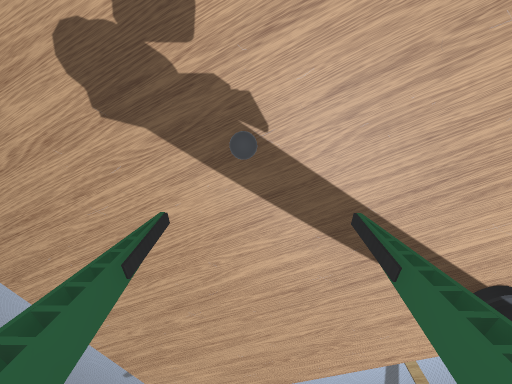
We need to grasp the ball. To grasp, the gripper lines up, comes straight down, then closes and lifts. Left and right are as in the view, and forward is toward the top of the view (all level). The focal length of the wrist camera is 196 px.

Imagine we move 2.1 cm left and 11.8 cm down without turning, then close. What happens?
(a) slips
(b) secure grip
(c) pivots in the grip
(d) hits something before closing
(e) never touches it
a

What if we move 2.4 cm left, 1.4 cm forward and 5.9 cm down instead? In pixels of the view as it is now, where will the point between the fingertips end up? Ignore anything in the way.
[230, 162]

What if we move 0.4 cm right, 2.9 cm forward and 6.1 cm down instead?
[264, 143]

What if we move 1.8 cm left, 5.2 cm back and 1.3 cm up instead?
[229, 299]

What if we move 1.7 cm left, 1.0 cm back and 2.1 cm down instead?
[234, 212]
